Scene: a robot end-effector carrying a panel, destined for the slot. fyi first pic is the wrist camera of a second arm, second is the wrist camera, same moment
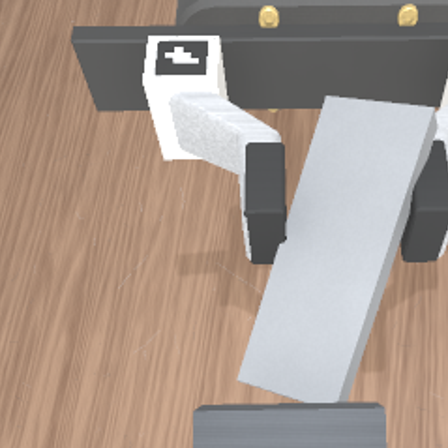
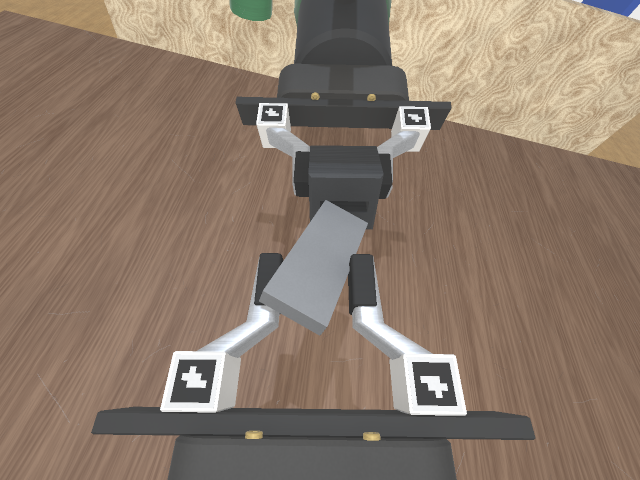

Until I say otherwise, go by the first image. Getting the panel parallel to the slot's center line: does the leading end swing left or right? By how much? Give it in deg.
19° right
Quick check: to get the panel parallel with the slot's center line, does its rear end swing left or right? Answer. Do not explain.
Left
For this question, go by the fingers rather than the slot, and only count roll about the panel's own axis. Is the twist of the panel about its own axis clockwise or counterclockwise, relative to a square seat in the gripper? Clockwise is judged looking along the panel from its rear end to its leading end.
Clockwise
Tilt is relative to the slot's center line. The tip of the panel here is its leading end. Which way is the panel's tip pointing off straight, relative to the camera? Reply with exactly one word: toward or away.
away
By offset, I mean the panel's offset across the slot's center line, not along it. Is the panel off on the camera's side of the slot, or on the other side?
the other side
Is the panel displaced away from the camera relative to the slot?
Yes
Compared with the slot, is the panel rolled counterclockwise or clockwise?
Clockwise
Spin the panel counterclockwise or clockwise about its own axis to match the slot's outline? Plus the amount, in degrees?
20° counterclockwise
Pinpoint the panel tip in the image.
[289, 397]
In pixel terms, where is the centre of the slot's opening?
[289, 416]
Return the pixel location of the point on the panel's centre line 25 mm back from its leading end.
[323, 291]
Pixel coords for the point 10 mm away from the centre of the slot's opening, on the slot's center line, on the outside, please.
[288, 372]
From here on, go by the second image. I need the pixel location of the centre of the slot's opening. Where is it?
[344, 206]
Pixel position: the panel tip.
[344, 216]
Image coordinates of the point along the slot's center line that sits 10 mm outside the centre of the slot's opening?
[344, 220]
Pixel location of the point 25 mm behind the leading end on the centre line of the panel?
[329, 244]
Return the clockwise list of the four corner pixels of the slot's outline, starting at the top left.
[319, 200], [369, 201], [367, 212], [319, 212]
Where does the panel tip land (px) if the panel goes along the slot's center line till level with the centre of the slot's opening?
[343, 210]
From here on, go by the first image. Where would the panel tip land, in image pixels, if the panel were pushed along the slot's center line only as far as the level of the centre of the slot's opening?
[289, 418]
